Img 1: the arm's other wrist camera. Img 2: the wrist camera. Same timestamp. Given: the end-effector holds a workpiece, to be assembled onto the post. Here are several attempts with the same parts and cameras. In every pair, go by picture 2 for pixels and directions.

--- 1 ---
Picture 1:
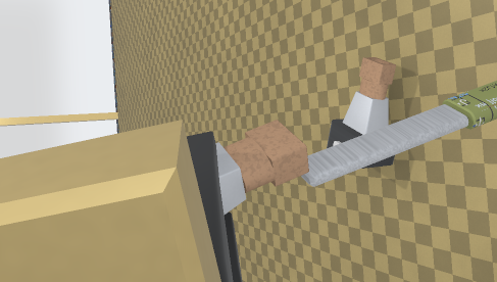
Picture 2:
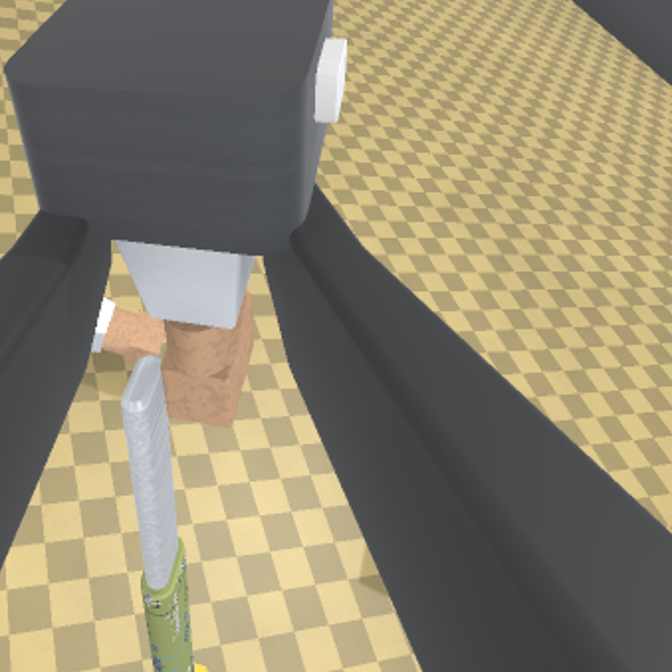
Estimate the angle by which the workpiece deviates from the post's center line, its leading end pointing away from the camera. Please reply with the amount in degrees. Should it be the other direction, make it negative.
0
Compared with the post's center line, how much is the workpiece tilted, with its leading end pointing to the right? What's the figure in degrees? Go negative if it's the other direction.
2
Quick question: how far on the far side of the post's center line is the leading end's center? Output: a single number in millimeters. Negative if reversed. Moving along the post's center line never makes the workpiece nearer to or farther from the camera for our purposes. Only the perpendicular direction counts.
-2.9
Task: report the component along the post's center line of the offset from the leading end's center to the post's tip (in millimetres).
2.0

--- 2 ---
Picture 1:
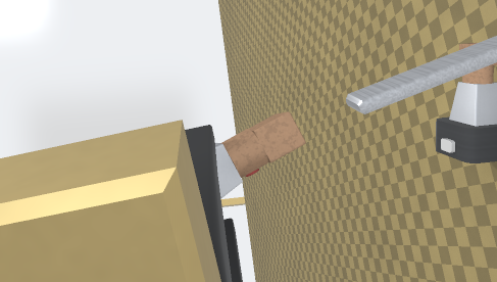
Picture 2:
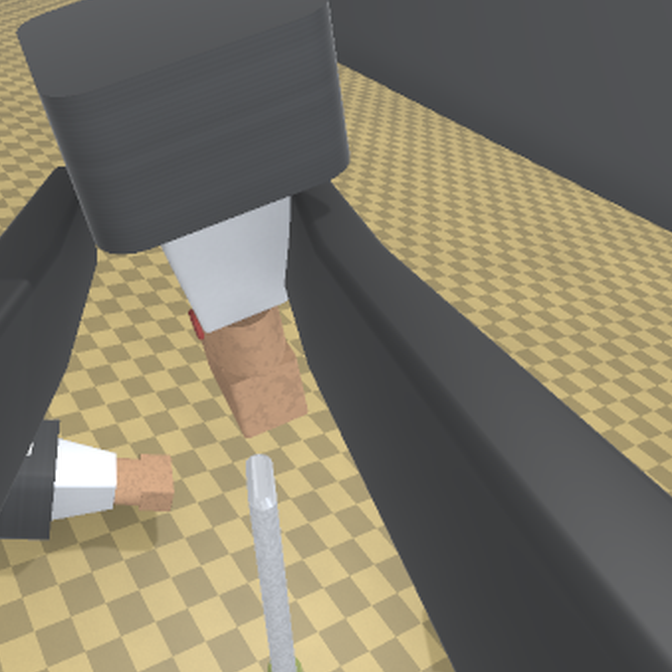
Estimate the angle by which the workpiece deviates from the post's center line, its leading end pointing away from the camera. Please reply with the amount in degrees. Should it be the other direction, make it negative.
5
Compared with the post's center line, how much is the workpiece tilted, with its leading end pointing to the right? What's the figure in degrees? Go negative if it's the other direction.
6
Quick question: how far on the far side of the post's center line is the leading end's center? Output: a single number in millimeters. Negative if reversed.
-1.3
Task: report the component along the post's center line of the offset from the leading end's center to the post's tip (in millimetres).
21.8
